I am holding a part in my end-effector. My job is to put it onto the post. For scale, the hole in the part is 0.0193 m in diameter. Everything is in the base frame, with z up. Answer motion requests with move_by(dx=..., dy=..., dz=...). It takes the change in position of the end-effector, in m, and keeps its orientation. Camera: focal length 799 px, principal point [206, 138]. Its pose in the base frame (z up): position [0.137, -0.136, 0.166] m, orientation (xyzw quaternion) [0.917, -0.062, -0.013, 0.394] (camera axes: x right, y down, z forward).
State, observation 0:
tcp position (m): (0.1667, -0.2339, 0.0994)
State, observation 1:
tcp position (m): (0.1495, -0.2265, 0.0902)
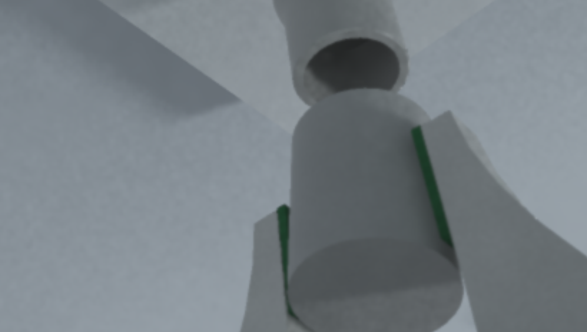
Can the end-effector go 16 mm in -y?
move_by(dx=0.0000, dy=-0.0160, dz=0.0000)

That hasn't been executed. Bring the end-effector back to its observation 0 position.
move_by(dx=0.0172, dy=-0.0074, dz=0.0092)
